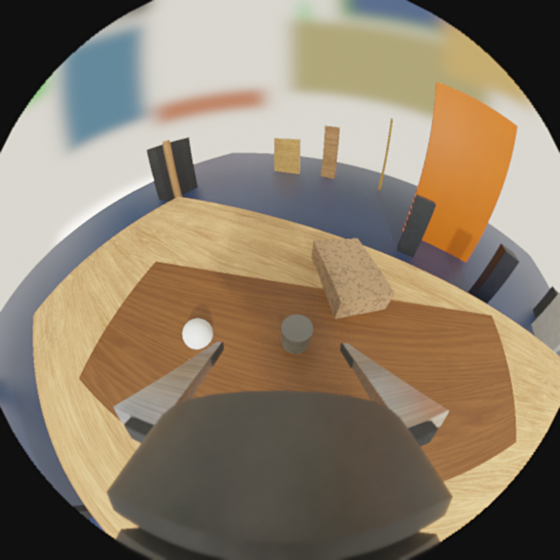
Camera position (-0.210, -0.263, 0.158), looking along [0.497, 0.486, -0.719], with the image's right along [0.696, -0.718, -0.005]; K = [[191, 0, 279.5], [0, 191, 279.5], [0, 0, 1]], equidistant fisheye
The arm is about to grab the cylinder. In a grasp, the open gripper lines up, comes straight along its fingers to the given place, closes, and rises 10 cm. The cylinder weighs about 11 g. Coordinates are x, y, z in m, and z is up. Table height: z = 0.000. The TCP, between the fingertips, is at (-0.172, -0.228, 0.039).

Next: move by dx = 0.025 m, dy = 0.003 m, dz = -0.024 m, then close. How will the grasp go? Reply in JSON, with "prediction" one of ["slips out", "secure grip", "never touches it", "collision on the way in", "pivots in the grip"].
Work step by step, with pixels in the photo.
Open fingertips: (252, 336) and (346, 335)
Their height above the table: 0.015 m
Way in: clear.
The fingers overlap it by 0.014 m from their tips.
Width at the pads: 0.024 m
Once gripped, the pads press on it about 5° from head-on.
Weight: about 11 g
Center of mass: (296, 334)
The pads can hold that.
Answer: {"prediction": "secure grip"}

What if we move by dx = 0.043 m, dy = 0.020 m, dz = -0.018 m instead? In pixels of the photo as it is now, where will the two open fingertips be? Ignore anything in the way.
(254, 308) and (343, 308)

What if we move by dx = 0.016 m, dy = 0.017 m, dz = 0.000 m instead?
(226, 317) and (333, 318)

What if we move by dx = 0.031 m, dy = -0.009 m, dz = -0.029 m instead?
(267, 343) and (358, 341)

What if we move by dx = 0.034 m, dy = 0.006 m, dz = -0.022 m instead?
(257, 326) and (349, 326)

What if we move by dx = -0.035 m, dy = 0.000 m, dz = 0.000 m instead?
(184, 375) and (307, 384)

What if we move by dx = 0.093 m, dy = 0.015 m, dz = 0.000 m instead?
(296, 268) and (375, 269)

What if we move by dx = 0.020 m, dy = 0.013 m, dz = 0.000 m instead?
(233, 317) and (340, 318)
